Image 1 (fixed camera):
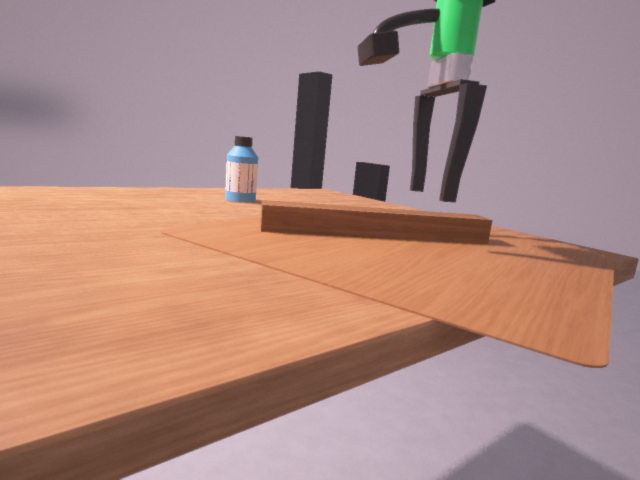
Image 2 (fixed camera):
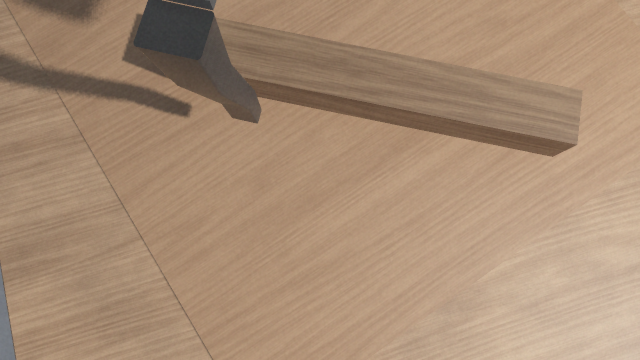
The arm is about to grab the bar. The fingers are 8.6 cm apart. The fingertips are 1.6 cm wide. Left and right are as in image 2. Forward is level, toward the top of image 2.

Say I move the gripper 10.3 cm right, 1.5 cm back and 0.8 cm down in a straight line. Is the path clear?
Yes
